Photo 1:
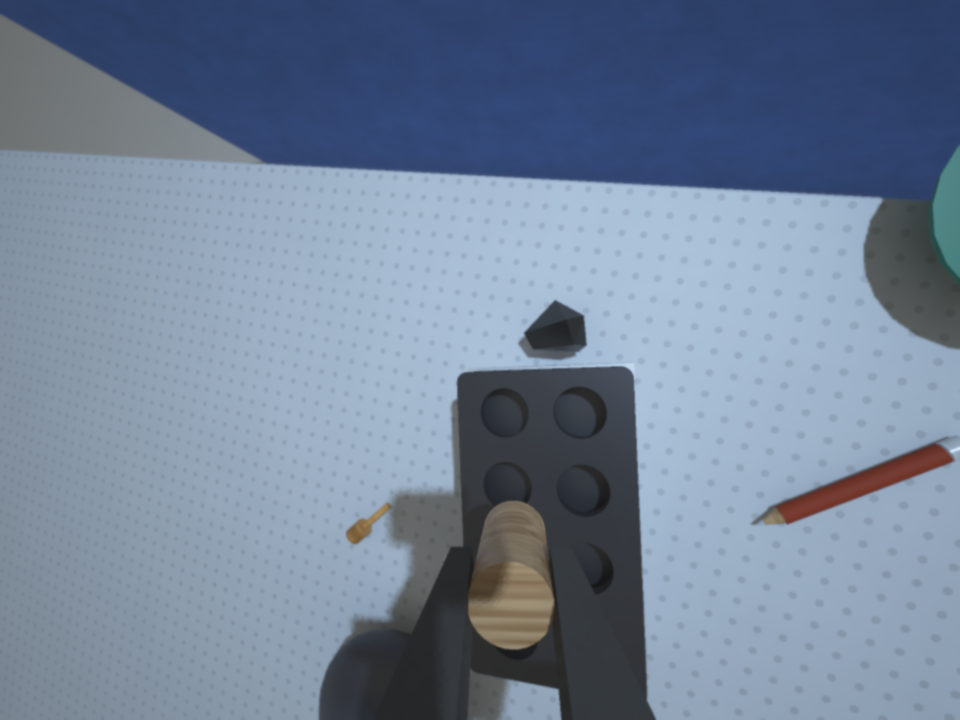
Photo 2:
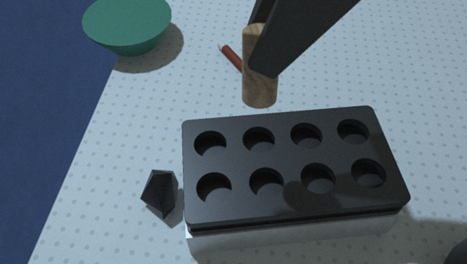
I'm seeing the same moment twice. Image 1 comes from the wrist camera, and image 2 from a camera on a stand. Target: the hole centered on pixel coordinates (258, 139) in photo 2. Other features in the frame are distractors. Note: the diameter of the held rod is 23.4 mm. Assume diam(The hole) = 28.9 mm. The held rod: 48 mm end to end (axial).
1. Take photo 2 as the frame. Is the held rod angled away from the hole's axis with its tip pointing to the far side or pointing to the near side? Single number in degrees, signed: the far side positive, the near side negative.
-11.3
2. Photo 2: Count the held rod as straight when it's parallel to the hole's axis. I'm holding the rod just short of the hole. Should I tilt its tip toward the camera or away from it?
Away from the camera.
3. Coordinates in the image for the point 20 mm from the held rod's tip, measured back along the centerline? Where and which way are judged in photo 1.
(512, 556)
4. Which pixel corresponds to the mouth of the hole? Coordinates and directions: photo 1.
(582, 490)
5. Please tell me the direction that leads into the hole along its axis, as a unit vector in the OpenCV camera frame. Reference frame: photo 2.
[-0.01, 0.58, 0.81]
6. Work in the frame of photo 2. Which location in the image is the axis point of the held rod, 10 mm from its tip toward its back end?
(259, 85)
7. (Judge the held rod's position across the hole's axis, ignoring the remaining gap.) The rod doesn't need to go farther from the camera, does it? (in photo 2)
Yes, it does.
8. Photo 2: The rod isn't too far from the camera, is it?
No, it isn't.
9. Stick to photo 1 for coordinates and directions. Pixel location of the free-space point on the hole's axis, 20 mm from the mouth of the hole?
(580, 502)
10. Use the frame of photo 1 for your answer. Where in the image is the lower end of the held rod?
(514, 531)
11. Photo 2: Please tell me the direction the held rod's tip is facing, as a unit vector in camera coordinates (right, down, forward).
[0.01, 0.73, 0.68]
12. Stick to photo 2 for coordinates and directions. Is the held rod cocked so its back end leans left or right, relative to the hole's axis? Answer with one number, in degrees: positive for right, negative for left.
-2.2
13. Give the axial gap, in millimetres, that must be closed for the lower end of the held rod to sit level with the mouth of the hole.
79.4 mm
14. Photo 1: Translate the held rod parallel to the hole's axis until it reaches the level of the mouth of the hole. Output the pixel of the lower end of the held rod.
(545, 475)
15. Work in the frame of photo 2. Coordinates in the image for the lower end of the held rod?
(259, 97)
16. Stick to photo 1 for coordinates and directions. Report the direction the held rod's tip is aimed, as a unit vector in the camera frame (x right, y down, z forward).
[0.10, -0.01, 0.99]
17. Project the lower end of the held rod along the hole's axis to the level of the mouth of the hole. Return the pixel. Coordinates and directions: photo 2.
(253, 159)
